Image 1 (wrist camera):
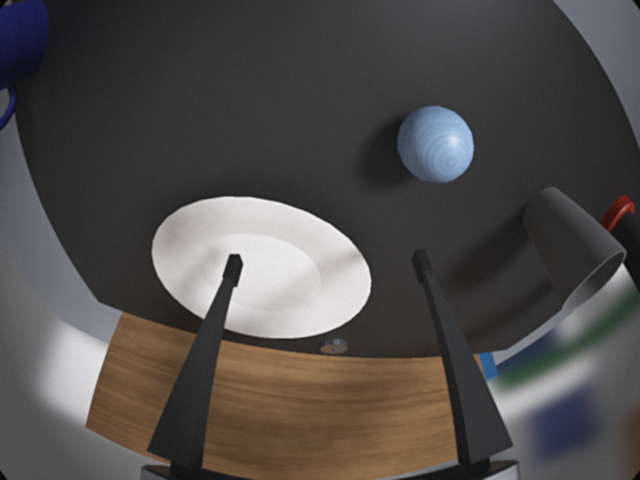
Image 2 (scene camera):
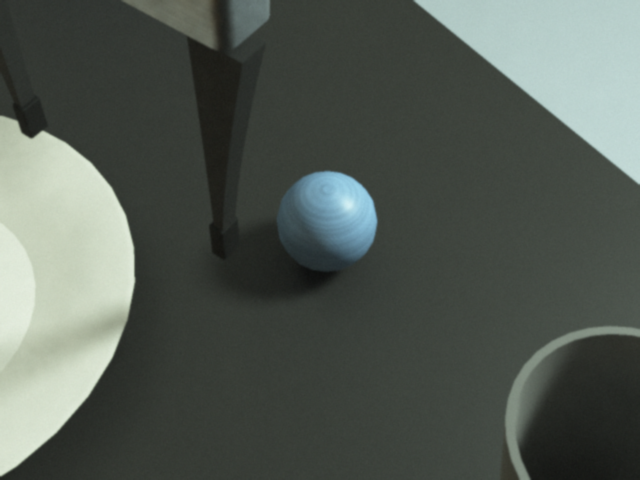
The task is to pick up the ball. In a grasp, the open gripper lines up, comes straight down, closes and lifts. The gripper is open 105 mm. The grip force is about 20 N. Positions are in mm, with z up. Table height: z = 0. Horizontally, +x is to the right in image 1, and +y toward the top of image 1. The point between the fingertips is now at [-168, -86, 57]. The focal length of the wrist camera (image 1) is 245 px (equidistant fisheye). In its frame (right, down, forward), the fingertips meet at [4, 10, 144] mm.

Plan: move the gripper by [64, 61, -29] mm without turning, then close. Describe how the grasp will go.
It's held firmly, and lifts cleanly.

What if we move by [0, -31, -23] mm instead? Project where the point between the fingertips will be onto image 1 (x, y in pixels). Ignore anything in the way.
[326, 262]

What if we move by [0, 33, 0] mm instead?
[328, 213]
